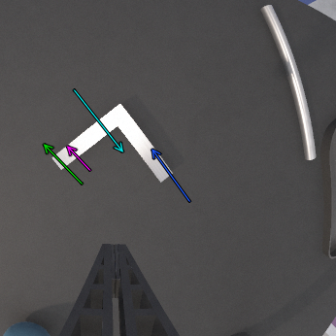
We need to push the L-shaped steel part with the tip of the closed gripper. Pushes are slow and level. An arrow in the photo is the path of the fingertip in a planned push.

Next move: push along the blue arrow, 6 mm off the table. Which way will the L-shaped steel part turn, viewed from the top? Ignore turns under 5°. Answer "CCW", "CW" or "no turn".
CCW
